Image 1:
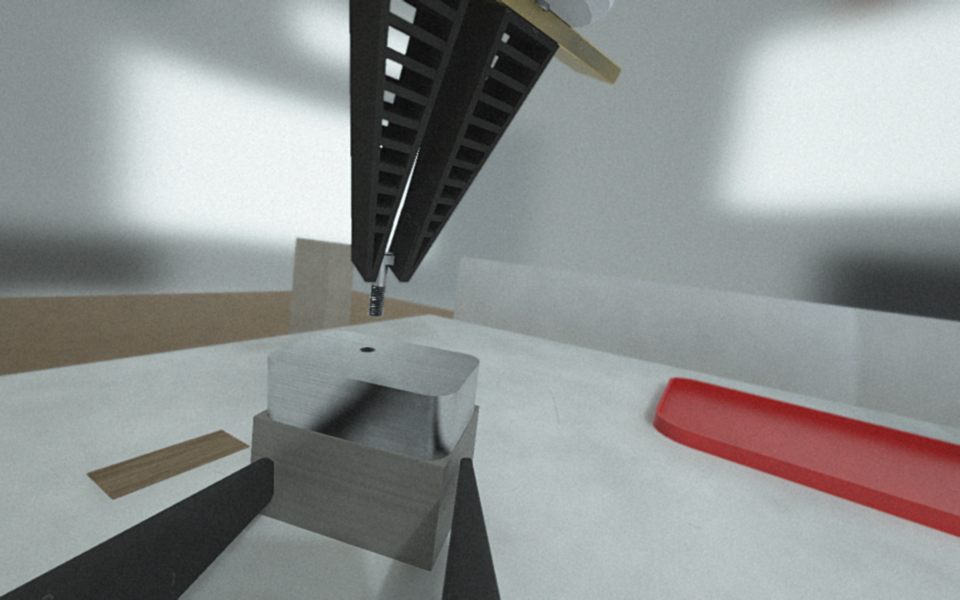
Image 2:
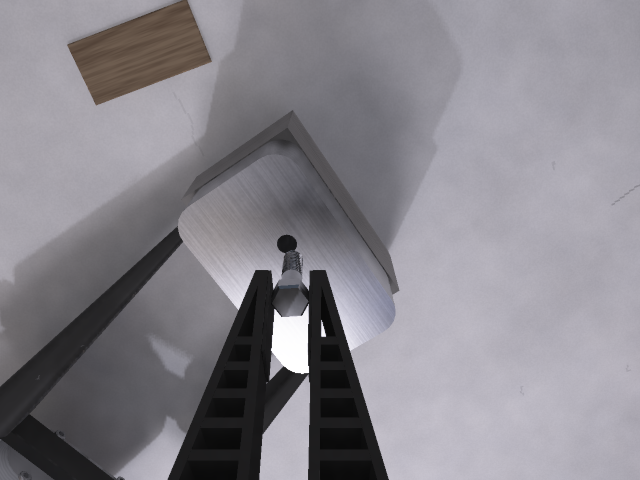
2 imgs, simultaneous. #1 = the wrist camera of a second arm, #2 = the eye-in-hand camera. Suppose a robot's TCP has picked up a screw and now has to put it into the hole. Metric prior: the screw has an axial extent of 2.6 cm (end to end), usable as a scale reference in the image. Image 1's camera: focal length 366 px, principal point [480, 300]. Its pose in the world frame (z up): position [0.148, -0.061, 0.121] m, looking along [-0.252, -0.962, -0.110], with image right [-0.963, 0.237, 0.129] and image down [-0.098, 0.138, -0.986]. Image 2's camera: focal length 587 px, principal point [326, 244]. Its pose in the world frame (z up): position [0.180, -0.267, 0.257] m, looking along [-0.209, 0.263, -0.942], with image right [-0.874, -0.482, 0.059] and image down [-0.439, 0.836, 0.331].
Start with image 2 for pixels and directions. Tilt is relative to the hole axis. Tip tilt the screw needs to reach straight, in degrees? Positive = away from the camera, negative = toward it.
+3°
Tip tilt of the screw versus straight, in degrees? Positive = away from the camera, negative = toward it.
-3°
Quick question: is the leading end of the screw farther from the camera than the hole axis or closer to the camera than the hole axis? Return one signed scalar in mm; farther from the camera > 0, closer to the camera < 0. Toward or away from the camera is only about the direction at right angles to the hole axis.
-1.2
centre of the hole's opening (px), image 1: [367, 349]
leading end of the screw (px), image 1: [375, 315]
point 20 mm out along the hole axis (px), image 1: [370, 301]
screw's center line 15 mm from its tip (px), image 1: [379, 279]
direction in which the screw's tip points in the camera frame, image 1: [-0.16, 0.97, 0.20]
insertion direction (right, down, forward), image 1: [-0.11, 0.98, 0.18]
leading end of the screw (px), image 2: [293, 258]
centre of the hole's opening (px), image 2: [286, 244]
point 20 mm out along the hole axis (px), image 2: [282, 269]
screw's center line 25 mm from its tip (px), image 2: [290, 300]
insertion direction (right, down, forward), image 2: [0.00, -0.37, 0.93]
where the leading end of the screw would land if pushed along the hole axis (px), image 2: [295, 242]
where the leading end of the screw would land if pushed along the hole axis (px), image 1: [373, 348]
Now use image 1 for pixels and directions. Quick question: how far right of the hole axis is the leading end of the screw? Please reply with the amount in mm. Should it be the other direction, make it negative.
2.1
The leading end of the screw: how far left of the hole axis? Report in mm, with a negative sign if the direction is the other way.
-2.1
